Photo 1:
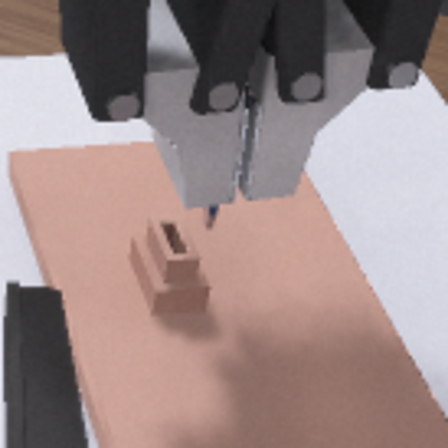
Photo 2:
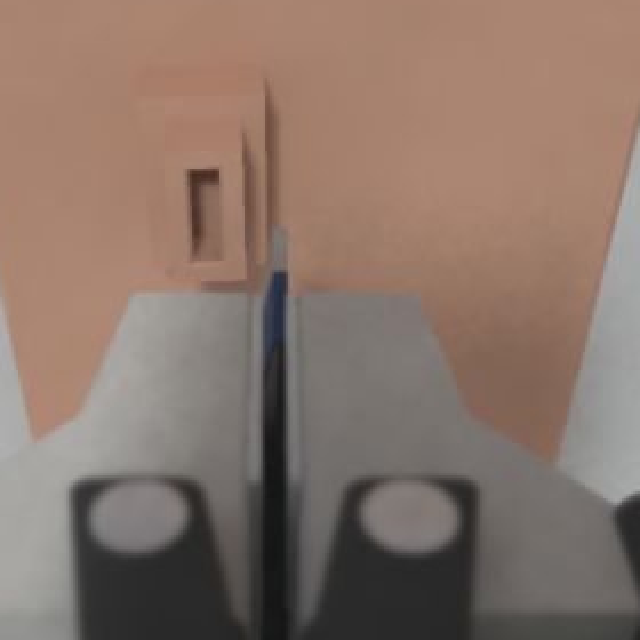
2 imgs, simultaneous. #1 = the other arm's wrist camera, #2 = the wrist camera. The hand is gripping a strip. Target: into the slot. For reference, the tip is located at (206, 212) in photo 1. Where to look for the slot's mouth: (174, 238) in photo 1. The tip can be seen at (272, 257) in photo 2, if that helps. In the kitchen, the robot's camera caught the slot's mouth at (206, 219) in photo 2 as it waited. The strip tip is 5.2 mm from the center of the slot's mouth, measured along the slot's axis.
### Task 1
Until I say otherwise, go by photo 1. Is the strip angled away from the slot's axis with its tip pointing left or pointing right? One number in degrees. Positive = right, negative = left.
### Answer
-4
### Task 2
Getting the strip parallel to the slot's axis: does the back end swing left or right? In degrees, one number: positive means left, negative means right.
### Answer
4
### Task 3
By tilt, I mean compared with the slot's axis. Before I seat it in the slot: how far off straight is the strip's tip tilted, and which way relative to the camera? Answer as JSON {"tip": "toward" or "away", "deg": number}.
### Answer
{"tip": "away", "deg": 18}
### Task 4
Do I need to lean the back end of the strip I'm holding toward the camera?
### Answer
No.
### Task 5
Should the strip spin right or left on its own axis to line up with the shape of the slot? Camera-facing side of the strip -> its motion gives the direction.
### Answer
right
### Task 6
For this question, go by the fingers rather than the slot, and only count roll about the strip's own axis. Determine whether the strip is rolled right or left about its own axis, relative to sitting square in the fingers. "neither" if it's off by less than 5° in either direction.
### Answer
left
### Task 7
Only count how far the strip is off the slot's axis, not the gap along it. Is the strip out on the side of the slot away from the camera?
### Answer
Yes
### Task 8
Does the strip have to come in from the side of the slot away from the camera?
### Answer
Yes
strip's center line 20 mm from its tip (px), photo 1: (229, 138)
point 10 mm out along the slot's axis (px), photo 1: (182, 190)
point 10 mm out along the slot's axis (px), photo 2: (208, 293)
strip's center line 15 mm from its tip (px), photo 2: (273, 428)
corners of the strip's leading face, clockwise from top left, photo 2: (272, 226), (287, 228), (273, 285), (259, 284)
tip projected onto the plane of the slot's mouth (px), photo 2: (269, 220)
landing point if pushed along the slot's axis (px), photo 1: (202, 236)
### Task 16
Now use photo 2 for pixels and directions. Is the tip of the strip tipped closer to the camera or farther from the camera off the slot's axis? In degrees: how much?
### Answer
18° closer
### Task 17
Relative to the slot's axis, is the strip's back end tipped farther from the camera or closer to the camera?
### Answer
farther
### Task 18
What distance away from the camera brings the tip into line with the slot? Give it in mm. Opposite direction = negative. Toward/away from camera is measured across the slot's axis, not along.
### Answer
0
